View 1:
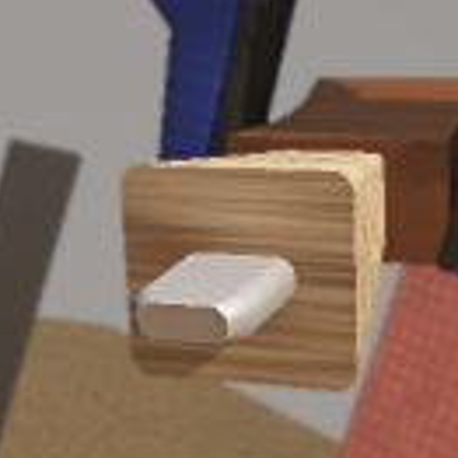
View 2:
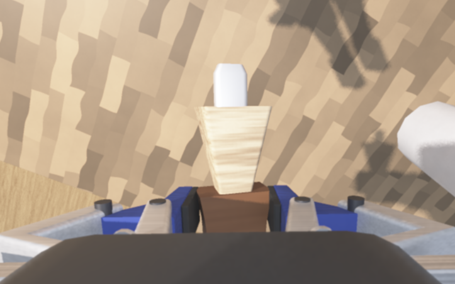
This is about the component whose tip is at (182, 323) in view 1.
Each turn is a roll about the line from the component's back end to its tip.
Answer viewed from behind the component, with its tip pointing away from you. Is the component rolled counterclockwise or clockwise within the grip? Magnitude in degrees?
Clockwise, 16°
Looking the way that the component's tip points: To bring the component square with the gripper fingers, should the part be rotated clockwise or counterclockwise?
Counterclockwise
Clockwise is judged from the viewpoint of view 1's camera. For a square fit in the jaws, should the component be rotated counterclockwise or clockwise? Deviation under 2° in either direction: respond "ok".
Clockwise
